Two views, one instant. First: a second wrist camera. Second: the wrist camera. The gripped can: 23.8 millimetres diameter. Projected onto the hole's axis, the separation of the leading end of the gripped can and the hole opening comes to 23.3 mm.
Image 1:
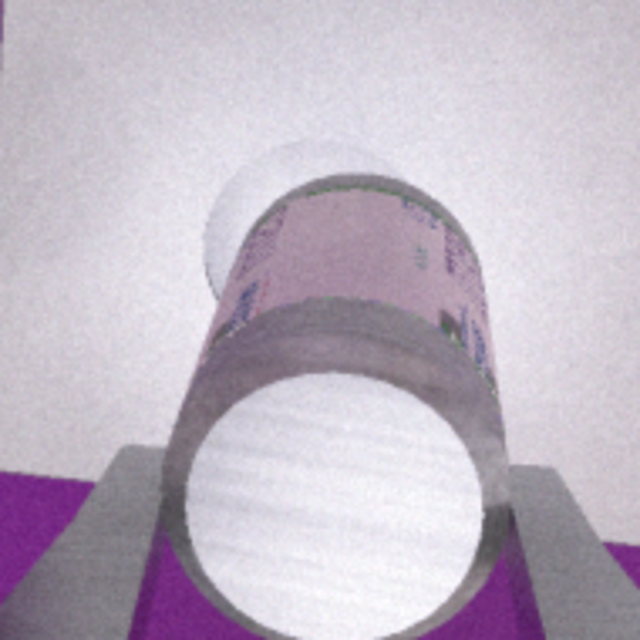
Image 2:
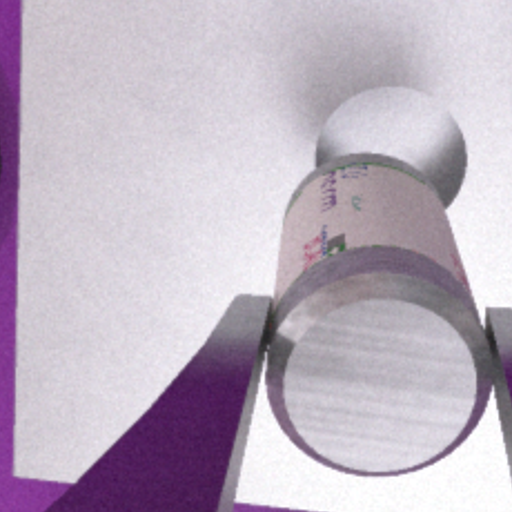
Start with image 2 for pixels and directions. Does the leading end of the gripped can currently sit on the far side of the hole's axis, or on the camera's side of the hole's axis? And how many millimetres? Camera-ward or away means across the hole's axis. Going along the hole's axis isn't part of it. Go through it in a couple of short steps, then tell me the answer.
Image 2: leading end at (364, 227), hole at (391, 161)
Image 1: leading end at (357, 289), hole at (317, 251)
Let g be the gap along the axis, d the offset away from image 2's camera, and s the offset to the right in image 2
s ≈ -4.1 mm
In image 2 it looks 9.5 mm out along the axis: 0.28 g + 0.96 d + 0.04 s = 9.5
In image 1 it looks 3.4 mm out along the axis: 0.28 g - 0.96 d + 0.04 s = 3.4
Solving: g = 23.6 mm, d = 3.2 mm
Final answer: 3.2 mm to the far side
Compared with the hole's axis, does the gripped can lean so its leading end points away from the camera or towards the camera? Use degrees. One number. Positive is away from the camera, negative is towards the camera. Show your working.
If it were straight, the gripped can would be seen about 20° from end-on
It's seen about 20° from end-on
Its tail end leans 20 - 20 = 0°
Final answer: 0
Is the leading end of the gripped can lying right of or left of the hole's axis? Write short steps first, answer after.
Leading end at (364, 227), hole at (391, 161)
Gap along the axis ≈ 23.3 mm
Pushed straight in, it lands at (366, 179)
Its miss has a component of 24.6 px left
Scale that way ≈ 6.05 px/mm
Offset = 24.6 / 6.05 = 4.1 mm
Final answer: left
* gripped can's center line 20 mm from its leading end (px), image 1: (349, 363)
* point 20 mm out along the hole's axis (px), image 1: (315, 310)
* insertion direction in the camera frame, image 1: [0.03, -0.30, 0.95]
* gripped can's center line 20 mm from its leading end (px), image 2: (369, 281)
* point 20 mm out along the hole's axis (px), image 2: (392, 199)
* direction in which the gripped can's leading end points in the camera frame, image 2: [-0.02, -0.31, 0.95]
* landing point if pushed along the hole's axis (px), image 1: (355, 223)
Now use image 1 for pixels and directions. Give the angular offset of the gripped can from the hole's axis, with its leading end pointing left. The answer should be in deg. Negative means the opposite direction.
-3
